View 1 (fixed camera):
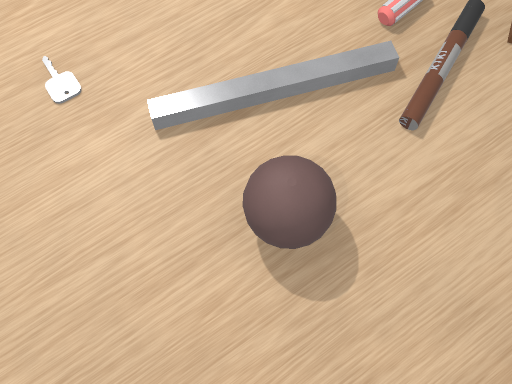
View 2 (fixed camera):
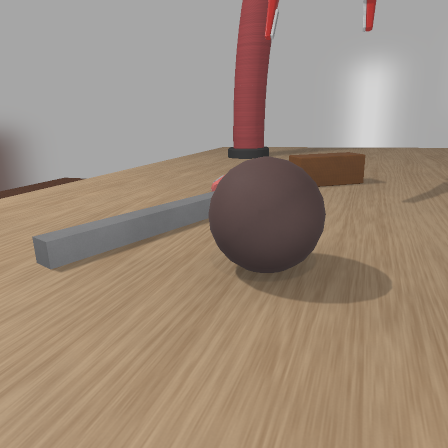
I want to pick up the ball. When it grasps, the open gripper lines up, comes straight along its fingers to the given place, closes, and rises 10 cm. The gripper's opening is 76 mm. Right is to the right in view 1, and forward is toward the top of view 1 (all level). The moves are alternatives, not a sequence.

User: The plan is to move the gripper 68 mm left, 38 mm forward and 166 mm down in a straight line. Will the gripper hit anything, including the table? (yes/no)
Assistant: yes

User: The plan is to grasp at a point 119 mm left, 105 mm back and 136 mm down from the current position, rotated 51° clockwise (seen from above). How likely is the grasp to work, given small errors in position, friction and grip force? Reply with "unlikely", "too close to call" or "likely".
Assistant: unlikely

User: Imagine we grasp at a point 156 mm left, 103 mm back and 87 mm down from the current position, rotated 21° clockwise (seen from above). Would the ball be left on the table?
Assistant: Yes.

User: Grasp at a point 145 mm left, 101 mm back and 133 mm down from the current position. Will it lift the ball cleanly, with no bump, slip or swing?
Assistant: Yes.

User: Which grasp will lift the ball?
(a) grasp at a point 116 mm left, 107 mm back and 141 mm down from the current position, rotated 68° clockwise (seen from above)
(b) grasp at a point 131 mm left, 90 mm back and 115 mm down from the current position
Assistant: (b)
